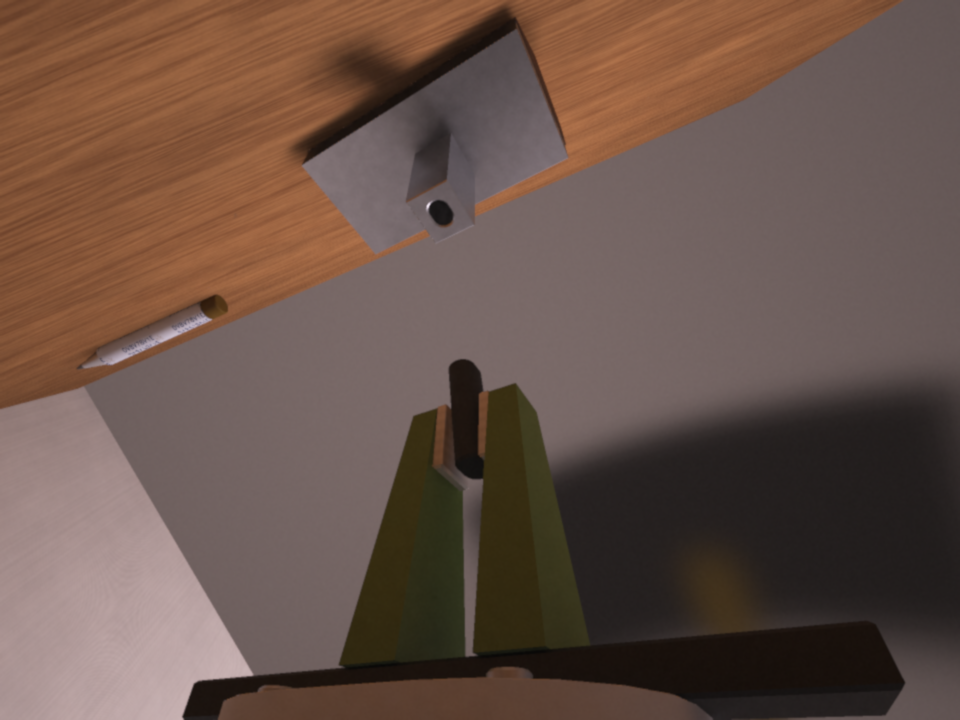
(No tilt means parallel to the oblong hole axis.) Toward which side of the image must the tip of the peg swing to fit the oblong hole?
Right
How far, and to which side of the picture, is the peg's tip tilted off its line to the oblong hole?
5° to the left
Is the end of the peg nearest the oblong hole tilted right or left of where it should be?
left
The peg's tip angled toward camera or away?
away
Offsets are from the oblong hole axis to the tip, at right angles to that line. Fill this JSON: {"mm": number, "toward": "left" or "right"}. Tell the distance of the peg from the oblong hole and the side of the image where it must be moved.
{"mm": 9.7, "toward": "left"}
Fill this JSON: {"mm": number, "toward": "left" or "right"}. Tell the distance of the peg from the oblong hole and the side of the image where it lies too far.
{"mm": 9.7, "toward": "right"}
